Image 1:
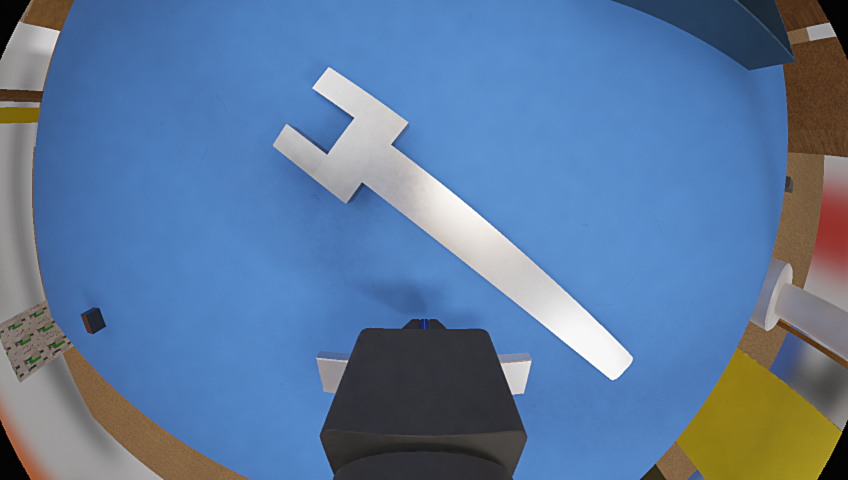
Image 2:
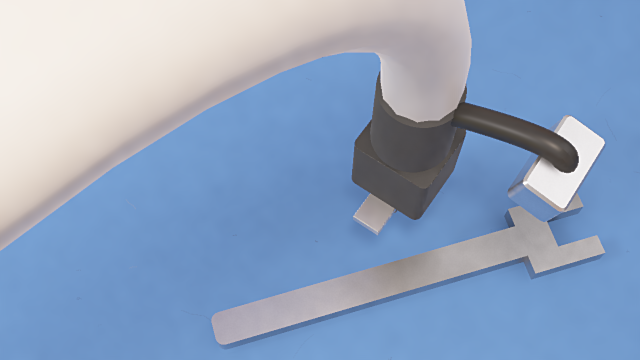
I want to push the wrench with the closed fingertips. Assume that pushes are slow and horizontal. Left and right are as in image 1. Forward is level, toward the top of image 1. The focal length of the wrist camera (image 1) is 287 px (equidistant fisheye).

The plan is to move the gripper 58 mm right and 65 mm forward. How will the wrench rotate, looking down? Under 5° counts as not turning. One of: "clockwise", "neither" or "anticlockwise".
anticlockwise

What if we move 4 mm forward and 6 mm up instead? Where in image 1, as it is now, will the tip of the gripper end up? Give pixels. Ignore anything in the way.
[424, 322]

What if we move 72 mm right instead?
[546, 319]

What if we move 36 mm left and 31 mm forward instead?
[355, 269]

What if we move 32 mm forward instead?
[424, 269]
